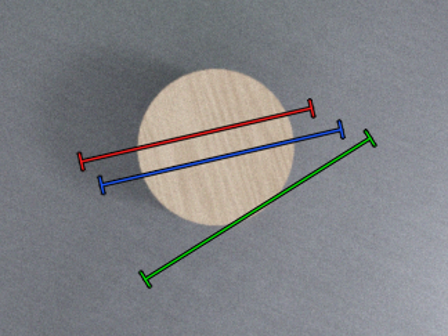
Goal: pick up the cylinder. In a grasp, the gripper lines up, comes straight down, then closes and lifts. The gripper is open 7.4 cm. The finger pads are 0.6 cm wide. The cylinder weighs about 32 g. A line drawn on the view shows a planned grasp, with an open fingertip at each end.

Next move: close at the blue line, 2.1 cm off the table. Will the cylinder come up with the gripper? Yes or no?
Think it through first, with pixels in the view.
Open fingertips: (101, 185) and (341, 129)
Way in: clear.
The fingers overlap it by 1.3 cm from their tips.
Width at the pads: 4.4 cm
Once gripped, the pads press on it head-on.
Weight: about 32 g
Center of mass: (215, 149), 0.3 cm horizontally from the middle of where it's gripped
The pads can hold that.
Answer: Yes
